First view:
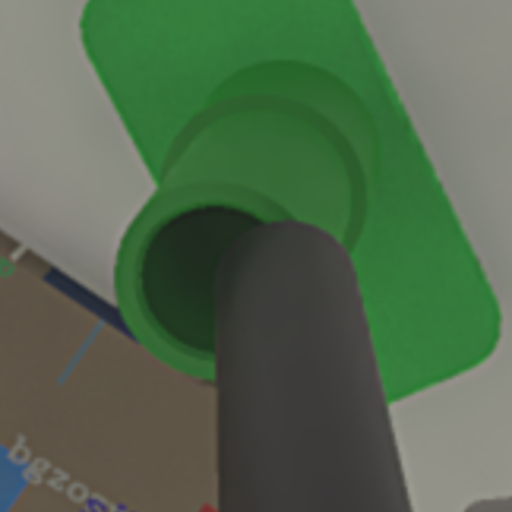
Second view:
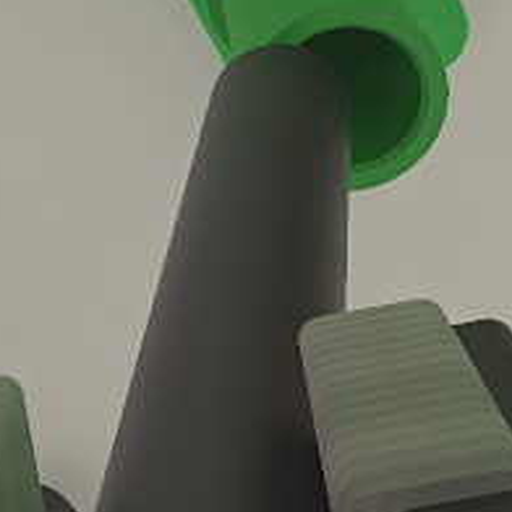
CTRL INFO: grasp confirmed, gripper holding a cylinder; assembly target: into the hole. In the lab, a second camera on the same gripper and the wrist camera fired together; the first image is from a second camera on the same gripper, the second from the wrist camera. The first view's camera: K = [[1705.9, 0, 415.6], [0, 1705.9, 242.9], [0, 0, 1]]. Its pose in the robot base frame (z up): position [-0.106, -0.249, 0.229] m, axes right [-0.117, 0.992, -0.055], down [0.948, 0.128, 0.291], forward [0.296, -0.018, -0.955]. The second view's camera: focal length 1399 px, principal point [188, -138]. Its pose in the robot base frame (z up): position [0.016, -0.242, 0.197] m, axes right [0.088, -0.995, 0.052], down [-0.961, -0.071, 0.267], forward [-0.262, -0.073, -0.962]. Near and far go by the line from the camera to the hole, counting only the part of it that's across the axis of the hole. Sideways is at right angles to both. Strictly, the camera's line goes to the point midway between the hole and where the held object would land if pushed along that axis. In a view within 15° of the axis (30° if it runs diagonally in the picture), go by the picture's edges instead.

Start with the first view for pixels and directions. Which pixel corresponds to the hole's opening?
[217, 282]

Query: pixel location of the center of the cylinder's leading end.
[286, 287]

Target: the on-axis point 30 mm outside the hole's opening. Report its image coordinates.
[161, 389]

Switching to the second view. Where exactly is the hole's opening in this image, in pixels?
[347, 100]

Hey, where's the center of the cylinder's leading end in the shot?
[279, 110]

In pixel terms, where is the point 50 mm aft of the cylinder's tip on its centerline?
[239, 381]

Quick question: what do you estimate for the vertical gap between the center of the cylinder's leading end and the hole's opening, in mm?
1 mm

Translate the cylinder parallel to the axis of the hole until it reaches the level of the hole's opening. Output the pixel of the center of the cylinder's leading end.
[278, 104]

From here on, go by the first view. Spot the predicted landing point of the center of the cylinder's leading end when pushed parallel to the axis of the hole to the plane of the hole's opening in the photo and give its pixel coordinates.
[288, 283]

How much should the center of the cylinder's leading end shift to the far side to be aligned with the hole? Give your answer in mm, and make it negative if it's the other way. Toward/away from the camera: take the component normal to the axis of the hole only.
3

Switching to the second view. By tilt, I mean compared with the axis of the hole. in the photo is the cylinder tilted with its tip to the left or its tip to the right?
right
